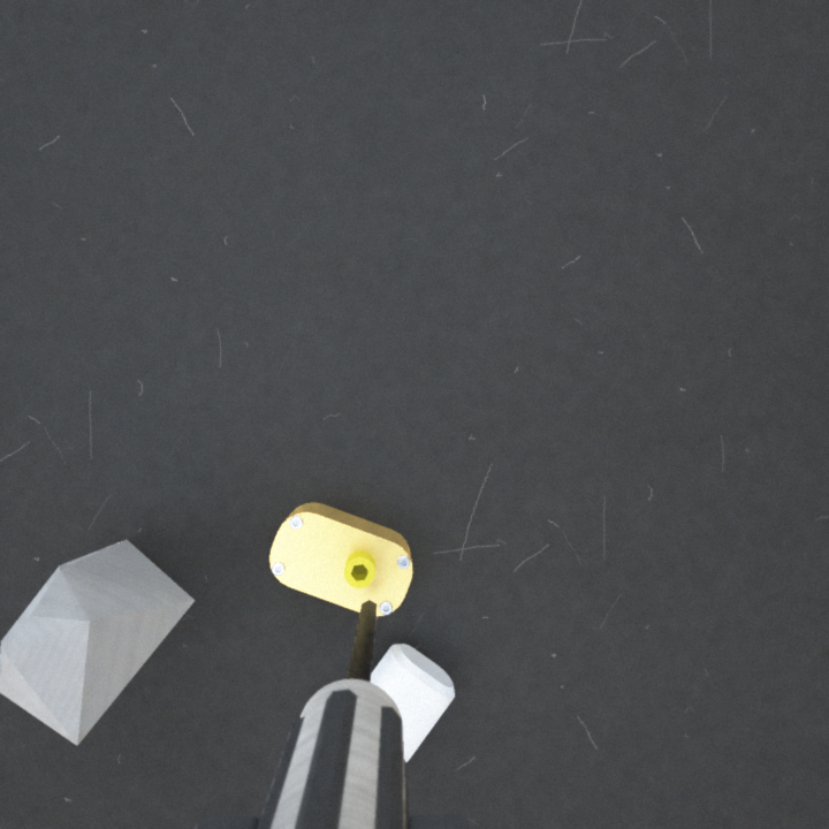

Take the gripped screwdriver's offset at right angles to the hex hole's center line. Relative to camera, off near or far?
Far

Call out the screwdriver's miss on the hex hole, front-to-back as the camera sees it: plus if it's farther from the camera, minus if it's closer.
+12 mm

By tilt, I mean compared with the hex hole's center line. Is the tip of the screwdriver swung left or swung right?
It's swung right.

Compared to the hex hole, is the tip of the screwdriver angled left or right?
Right.

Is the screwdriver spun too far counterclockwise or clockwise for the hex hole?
Counterclockwise

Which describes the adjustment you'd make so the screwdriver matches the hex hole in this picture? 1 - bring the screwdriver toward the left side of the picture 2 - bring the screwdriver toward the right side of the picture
1
